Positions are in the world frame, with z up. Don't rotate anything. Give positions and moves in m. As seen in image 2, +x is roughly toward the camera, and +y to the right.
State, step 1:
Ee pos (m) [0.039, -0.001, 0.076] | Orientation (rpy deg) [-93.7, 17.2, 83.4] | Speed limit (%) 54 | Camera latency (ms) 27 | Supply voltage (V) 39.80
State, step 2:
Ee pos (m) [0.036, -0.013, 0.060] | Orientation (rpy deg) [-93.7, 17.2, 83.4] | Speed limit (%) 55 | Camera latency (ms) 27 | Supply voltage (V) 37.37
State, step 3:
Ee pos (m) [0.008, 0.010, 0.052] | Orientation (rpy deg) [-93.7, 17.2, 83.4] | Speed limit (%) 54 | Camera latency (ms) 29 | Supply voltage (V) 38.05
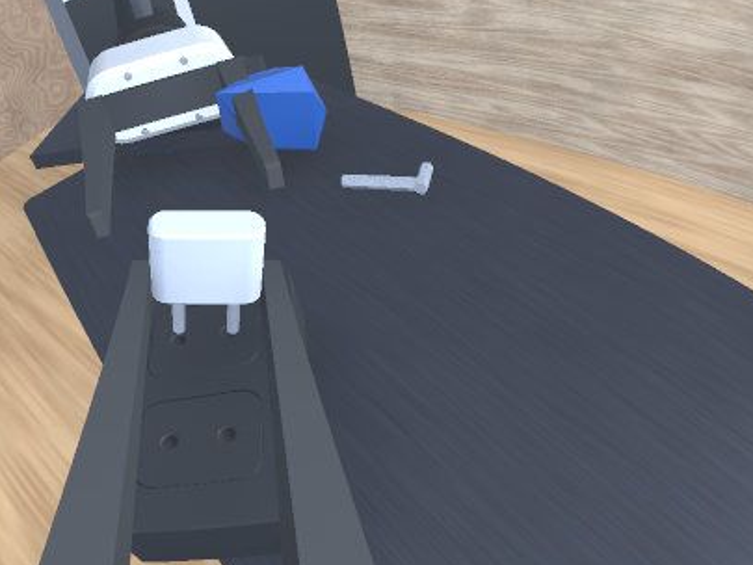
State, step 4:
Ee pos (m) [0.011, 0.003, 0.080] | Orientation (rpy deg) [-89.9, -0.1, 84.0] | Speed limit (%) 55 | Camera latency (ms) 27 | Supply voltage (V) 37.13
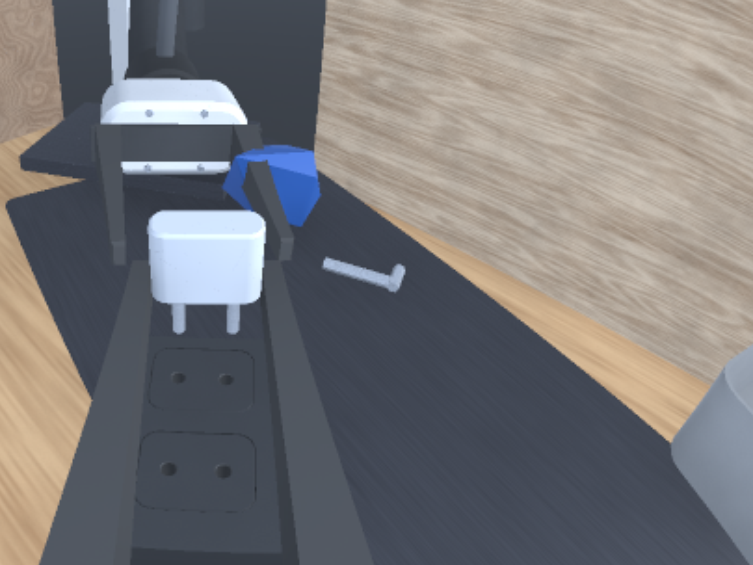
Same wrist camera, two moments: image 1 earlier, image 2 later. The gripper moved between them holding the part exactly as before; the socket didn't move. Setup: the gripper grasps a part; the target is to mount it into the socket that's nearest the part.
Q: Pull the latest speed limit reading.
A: 55%
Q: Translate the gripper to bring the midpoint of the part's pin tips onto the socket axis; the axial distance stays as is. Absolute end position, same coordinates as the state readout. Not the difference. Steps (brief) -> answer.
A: Now at [0.011, 0.003, 0.080]
Move by [-0.004, -0.001, 0.000]
x: 0.011 - 0.004 = 0.007
y: 0.003 - 0.001 = 0.002
z: 0.080 + 0.000 = 0.080
Final answer: [0.007, 0.002, 0.080]
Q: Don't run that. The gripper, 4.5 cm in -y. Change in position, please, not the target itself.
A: [0.000, -0.045, 0.000]
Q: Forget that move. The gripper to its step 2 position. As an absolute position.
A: [0.036, -0.013, 0.060]
